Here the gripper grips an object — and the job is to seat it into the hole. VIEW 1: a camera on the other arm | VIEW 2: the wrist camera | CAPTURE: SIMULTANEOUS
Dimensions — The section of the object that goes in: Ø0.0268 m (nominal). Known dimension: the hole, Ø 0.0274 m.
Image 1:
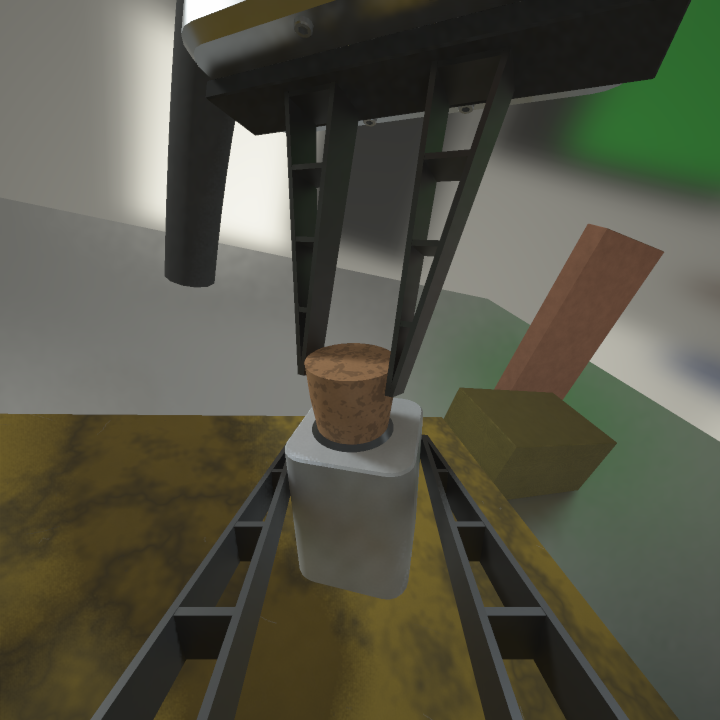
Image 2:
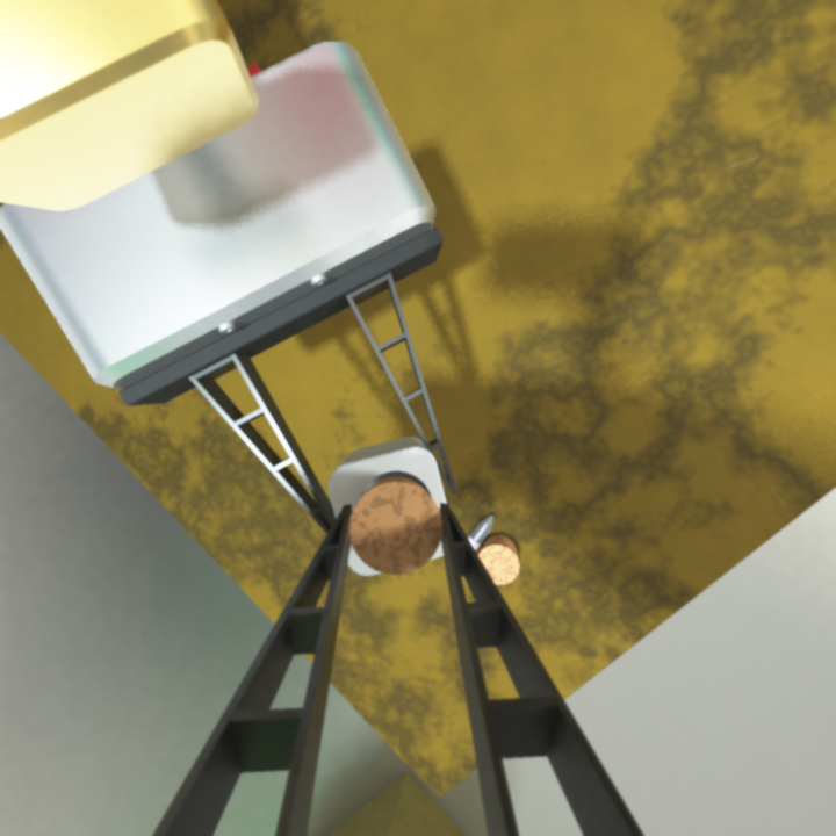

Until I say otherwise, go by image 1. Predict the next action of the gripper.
It's lined up and straight, so slide it straight in.
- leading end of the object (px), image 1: (352, 422)
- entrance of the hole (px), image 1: (352, 425)
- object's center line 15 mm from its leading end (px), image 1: (351, 382)
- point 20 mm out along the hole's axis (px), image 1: (351, 372)
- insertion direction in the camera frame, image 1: [0.01, 0.92, 0.40]
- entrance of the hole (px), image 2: (396, 508)
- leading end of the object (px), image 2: (396, 509)
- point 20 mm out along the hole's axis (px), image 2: (396, 524)
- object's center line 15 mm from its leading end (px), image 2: (396, 521)
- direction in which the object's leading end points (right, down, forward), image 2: [-0.06, -0.01, 1.00]
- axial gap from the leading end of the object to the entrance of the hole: 1.5 mm
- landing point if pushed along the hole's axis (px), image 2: (396, 508)
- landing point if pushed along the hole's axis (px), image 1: (352, 425)
